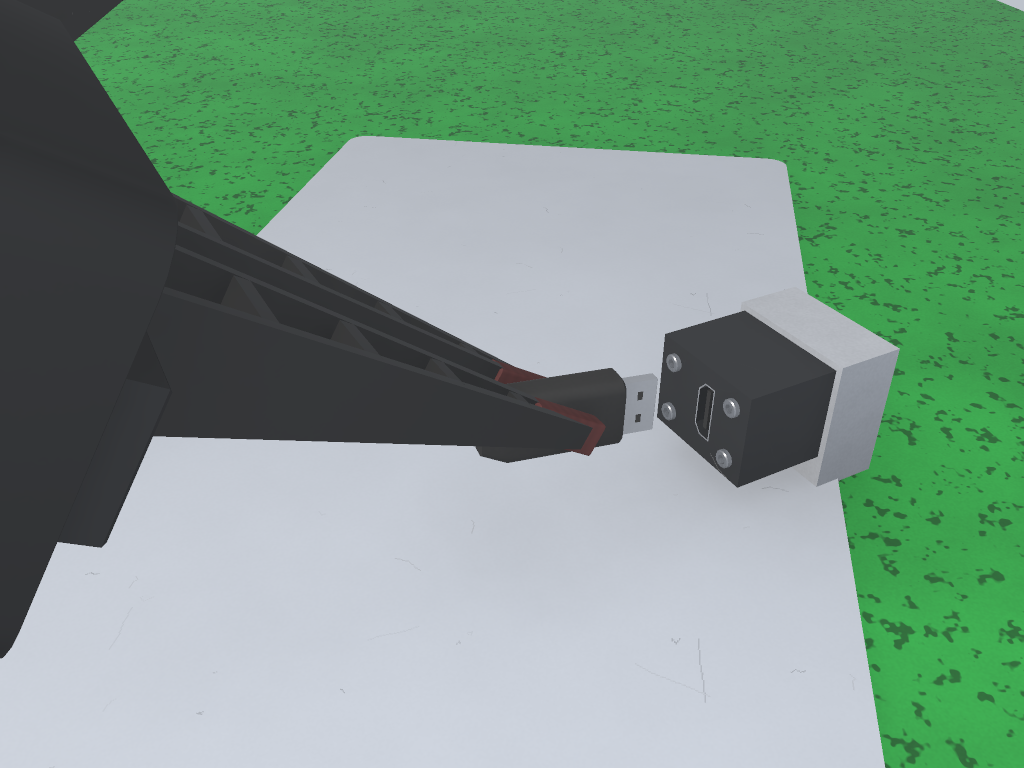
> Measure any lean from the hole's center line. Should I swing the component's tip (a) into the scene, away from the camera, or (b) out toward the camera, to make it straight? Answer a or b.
a
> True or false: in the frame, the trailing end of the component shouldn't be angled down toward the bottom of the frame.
False
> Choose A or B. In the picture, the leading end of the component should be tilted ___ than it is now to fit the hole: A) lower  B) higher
B
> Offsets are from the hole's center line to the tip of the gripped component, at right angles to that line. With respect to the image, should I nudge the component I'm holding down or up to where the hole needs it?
down
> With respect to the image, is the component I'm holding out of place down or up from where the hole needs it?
up
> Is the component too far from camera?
No
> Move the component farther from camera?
Yes
